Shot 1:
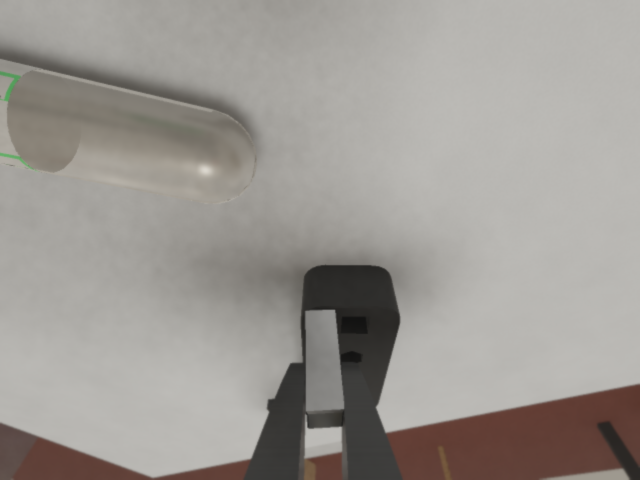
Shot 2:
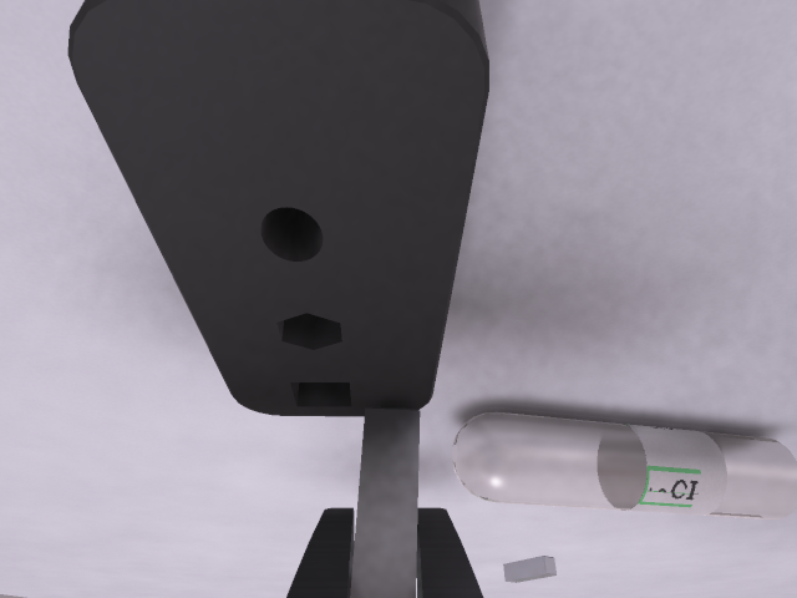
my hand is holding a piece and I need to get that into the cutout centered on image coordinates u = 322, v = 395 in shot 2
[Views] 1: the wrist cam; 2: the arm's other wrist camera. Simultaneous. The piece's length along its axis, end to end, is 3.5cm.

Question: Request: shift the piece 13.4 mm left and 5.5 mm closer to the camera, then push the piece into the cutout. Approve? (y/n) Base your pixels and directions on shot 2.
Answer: No. Swing the piece's rear end 2.9° right, pivoting on its tip. Then make that move, and guide it straight in.
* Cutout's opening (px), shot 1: (355, 325)
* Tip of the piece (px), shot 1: (320, 318)
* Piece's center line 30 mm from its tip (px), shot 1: (324, 401)
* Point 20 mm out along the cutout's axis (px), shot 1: (359, 375)
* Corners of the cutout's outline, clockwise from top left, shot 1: (341, 316), (370, 316), (367, 333), (340, 333)
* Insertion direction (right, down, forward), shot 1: [-0.01, -0.63, 0.77]
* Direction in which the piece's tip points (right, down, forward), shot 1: [-0.06, -0.62, 0.78]
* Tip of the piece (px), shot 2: (392, 416)
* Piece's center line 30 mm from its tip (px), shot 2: (383, 589)
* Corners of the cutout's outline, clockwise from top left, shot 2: (289, 382), (349, 382), (351, 406), (296, 406)
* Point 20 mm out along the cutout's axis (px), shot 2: (314, 505)
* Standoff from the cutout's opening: 1.7 mm
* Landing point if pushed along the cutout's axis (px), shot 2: (392, 408)
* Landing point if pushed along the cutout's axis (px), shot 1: (320, 314)
